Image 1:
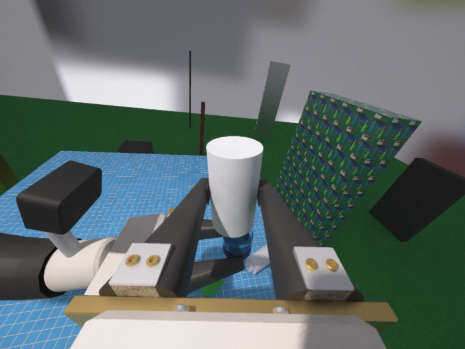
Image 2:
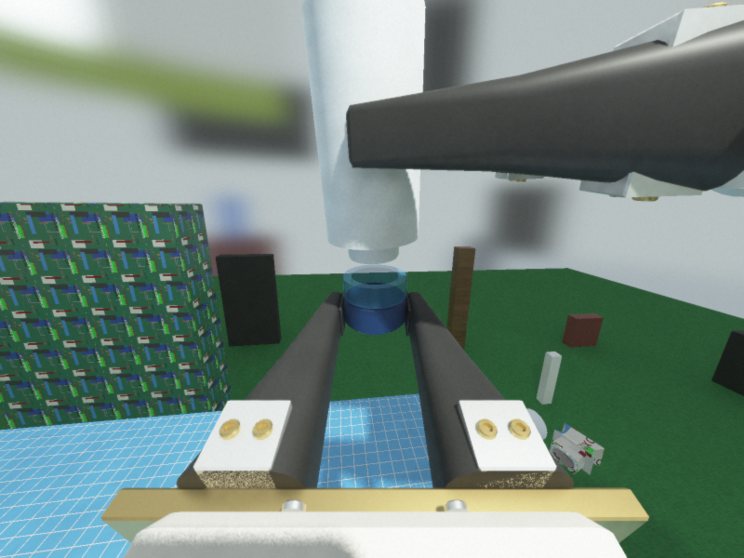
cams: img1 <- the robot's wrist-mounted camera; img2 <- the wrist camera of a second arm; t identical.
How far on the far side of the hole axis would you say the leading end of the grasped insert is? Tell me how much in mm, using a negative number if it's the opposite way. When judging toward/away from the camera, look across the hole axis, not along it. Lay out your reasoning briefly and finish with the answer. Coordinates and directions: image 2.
Image 2: tip at [373, 256], hole at [374, 275]
Image 1: tip at [233, 226], hole at [237, 233]
Let g be the gap along the axis, d the offset away from image 2's camera, and s the offset to the right in image 2
s ≈ -0.5 mm
In image 2 it looks 8.5 mm out along the axis: 0.93 g + 0.37 d = 8.5
In image 1 it looks -5.1 mm across the axis (right is positive): 0.99 d + 0.14 s = -5.1
Solving: g = 11.2 mm, d = -5.1 mm
=> -5.1

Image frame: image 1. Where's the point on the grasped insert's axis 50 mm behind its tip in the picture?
[234, 183]

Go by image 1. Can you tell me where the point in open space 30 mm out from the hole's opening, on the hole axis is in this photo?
[239, 212]

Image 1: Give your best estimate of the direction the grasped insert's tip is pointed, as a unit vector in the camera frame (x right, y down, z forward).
[-0.02, 0.85, 0.53]

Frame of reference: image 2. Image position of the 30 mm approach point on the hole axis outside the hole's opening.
[374, 210]

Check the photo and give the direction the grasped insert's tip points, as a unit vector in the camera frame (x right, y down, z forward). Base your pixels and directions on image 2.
[0.04, 0.92, 0.39]

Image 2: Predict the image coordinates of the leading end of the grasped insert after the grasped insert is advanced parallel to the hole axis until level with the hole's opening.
[373, 279]

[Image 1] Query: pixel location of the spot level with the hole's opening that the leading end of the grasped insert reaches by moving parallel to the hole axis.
[232, 233]

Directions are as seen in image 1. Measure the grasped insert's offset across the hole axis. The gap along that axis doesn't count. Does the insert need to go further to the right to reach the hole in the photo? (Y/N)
Y

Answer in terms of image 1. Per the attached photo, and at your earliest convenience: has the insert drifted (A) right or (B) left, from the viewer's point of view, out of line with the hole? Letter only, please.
B
